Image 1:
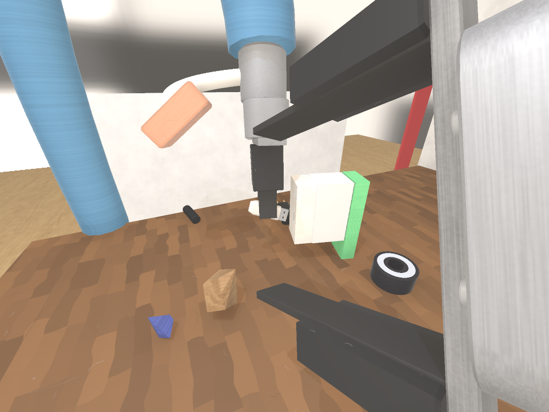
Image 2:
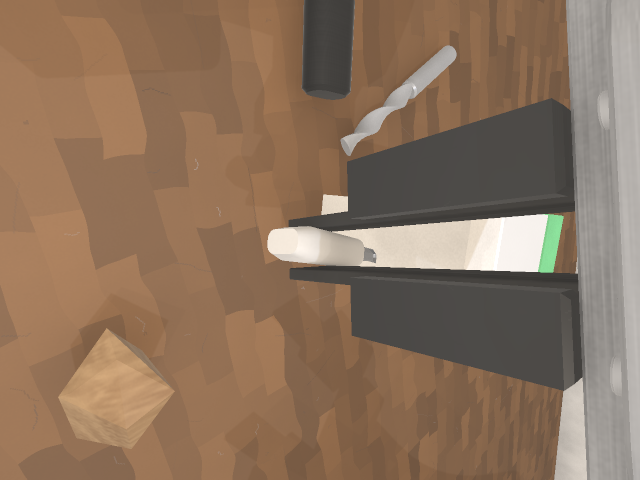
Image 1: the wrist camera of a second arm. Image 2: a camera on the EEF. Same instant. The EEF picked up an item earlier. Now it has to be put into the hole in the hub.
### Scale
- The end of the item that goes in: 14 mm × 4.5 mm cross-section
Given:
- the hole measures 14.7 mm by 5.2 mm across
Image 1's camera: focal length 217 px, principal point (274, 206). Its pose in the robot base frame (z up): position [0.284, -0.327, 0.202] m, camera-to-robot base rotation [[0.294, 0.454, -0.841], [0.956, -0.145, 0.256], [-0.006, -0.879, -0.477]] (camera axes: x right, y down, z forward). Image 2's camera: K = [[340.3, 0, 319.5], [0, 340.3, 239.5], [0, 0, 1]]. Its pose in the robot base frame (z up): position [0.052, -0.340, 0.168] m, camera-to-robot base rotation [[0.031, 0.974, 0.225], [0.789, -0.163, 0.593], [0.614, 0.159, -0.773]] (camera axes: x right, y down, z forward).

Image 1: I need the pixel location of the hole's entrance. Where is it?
(293, 217)
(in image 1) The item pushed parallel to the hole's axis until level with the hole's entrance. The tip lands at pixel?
(293, 214)
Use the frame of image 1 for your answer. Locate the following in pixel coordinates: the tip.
(287, 215)
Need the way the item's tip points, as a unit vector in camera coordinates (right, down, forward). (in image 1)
[0.97, 0.24, 0.09]
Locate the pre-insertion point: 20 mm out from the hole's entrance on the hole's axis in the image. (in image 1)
(276, 219)
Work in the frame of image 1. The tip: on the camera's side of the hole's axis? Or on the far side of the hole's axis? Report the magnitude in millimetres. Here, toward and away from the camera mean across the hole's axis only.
camera's side, 1.8 mm
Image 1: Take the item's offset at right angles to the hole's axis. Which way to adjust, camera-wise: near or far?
Far.
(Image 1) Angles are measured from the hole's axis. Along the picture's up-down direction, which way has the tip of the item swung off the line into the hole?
Downward
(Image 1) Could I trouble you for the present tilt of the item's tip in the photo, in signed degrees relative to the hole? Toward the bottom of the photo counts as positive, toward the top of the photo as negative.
+18°
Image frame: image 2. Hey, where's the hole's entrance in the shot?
(363, 253)
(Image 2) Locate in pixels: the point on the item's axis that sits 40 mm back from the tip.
(290, 242)
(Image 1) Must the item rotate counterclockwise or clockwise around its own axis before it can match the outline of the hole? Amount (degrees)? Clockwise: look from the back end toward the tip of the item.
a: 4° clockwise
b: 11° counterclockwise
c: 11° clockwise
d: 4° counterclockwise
c
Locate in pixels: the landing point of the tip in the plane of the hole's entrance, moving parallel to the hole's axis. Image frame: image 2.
(370, 254)
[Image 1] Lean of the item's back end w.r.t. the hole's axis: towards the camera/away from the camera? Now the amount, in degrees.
0°
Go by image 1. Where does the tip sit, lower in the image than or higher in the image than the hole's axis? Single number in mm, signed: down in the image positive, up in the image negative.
-3.6
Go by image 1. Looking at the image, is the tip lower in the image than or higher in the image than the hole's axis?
higher
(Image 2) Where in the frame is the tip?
(357, 254)
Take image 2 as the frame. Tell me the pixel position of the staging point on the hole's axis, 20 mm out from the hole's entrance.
(325, 254)
